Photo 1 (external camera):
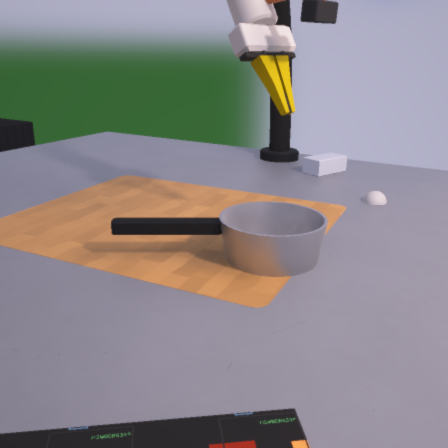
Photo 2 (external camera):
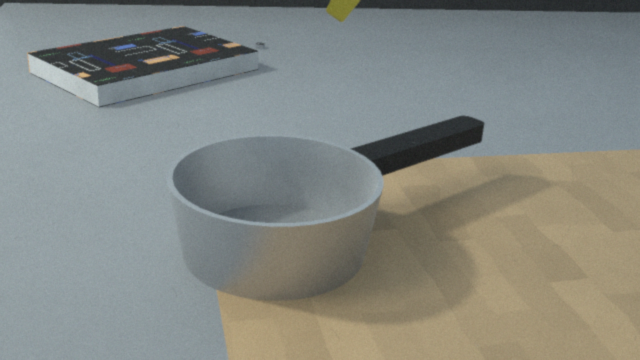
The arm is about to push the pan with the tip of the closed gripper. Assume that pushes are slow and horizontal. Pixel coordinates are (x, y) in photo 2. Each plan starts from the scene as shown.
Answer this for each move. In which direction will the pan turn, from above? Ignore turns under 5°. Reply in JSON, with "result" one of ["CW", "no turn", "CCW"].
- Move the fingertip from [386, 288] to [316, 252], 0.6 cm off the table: {"result": "no turn"}
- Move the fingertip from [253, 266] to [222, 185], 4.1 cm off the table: {"result": "CW"}
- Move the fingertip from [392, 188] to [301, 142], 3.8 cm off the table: {"result": "CCW"}
